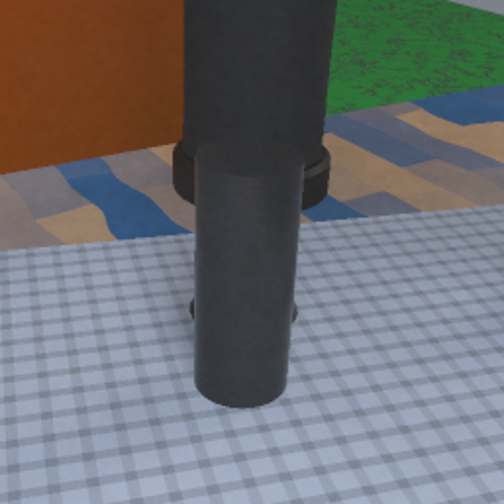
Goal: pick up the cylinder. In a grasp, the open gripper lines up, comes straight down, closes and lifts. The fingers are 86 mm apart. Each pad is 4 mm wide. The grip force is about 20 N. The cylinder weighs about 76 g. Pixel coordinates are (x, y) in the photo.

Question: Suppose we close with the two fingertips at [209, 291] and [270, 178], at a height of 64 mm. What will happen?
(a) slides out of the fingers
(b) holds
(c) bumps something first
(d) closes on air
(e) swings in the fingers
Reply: b
